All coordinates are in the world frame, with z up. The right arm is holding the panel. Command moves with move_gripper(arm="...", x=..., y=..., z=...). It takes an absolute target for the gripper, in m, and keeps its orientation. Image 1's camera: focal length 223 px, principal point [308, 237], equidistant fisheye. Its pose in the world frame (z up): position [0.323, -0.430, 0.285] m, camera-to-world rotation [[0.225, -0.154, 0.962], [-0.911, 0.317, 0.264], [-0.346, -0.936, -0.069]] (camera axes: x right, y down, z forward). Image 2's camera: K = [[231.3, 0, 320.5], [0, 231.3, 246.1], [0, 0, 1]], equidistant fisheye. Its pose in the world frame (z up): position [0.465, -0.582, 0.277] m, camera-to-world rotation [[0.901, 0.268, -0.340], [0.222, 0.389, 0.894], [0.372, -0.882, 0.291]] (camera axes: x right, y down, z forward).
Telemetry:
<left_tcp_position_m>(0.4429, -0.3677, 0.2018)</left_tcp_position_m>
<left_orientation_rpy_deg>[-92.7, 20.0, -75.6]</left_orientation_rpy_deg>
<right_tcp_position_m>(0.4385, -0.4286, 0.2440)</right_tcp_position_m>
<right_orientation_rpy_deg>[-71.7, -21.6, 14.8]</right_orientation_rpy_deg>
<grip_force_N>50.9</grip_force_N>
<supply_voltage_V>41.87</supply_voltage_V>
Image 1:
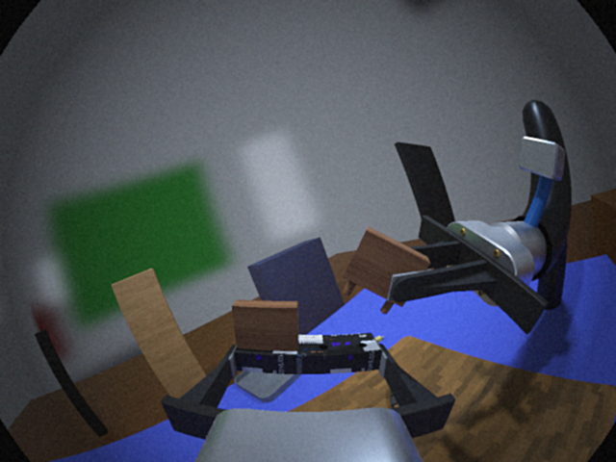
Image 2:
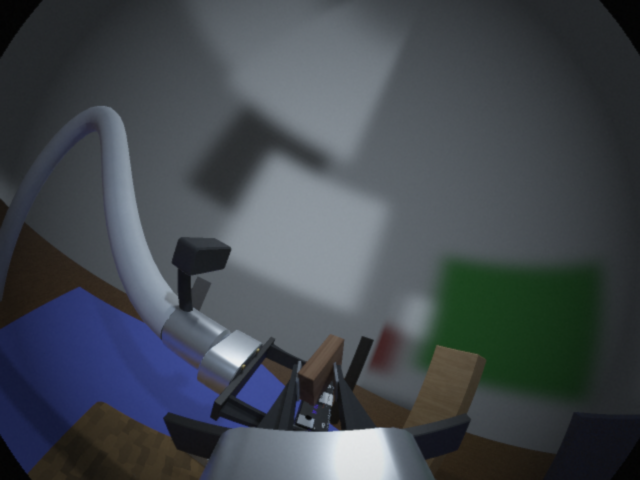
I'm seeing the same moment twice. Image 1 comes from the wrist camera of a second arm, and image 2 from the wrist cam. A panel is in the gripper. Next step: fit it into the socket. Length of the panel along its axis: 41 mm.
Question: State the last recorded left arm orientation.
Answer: [-92.7, 20.0, -75.6]
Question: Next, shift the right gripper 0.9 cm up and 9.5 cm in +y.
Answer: move_gripper(arm="right", x=0.4385, y=-0.3336, z=0.2530)
